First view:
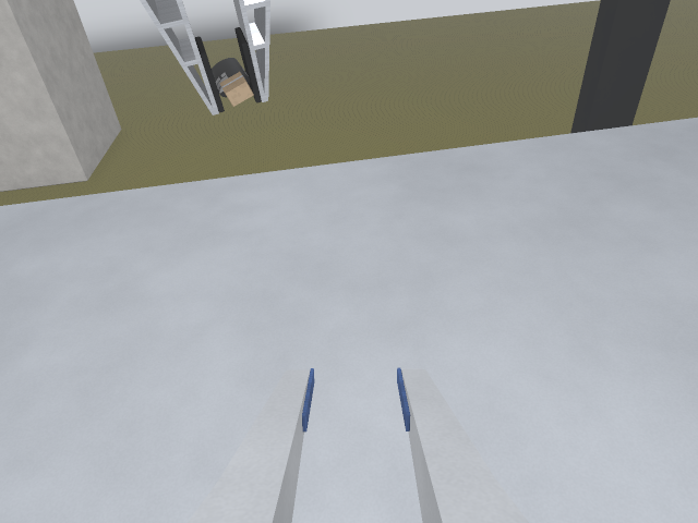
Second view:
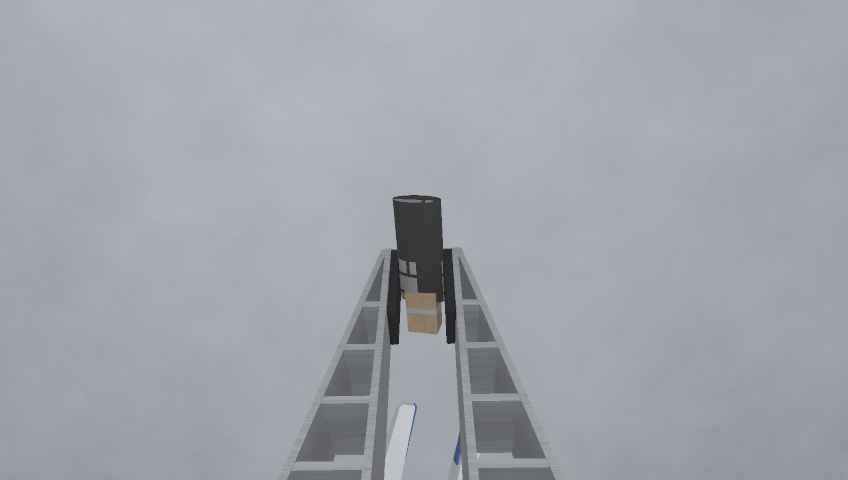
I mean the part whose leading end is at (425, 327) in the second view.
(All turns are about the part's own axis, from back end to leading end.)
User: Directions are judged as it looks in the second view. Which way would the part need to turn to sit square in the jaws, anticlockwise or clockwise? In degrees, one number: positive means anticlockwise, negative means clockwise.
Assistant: 15

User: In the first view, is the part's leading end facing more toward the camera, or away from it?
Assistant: toward

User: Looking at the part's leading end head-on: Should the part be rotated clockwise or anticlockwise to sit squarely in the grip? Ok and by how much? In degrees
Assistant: clockwise, 15°

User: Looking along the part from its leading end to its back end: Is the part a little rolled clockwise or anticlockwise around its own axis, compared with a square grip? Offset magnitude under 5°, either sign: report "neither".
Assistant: anticlockwise
